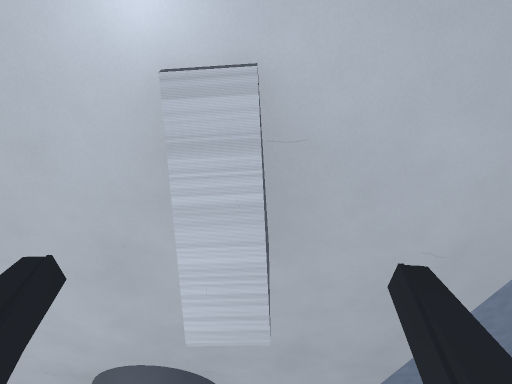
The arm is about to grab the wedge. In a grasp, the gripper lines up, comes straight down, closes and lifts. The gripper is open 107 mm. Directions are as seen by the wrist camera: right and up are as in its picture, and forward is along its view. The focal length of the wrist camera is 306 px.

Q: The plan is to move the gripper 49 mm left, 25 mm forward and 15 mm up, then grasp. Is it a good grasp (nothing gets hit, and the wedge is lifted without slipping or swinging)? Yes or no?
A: No

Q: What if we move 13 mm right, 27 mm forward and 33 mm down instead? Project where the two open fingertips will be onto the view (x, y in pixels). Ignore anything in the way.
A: [133, 331] and [394, 337]

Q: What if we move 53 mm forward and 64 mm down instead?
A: [128, 370] and [344, 375]
